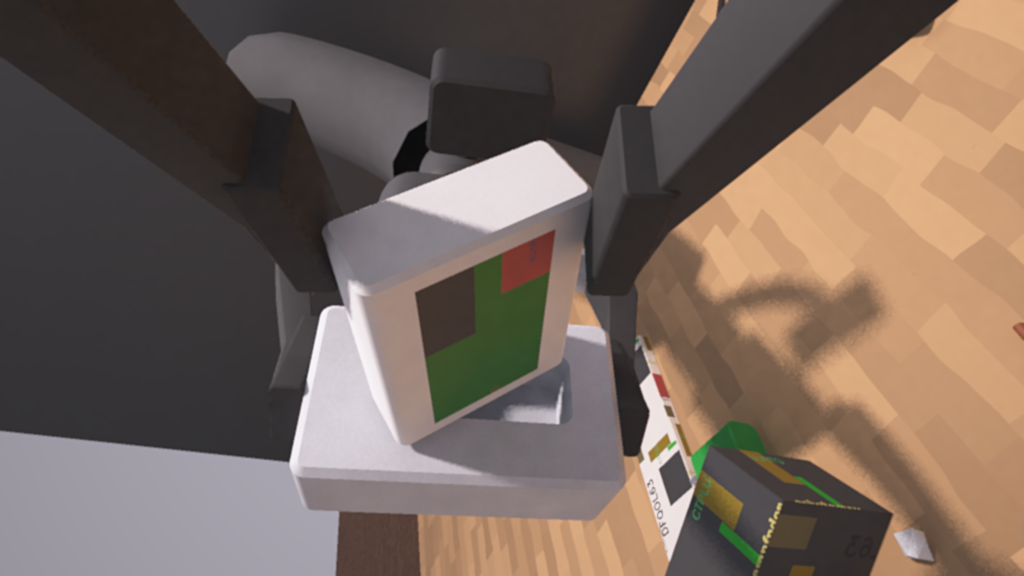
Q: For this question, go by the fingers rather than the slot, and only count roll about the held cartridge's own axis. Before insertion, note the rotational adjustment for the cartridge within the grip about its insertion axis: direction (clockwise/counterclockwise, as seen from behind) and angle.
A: Clockwise, 31°

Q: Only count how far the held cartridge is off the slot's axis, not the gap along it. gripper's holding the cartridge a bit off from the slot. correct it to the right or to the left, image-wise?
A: to the right

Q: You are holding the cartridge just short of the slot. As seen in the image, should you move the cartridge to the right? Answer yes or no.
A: Yes

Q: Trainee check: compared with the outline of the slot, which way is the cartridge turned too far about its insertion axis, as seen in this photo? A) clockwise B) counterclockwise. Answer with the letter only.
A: B

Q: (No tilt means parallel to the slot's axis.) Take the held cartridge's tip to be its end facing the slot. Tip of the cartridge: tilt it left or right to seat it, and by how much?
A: Left by 7°
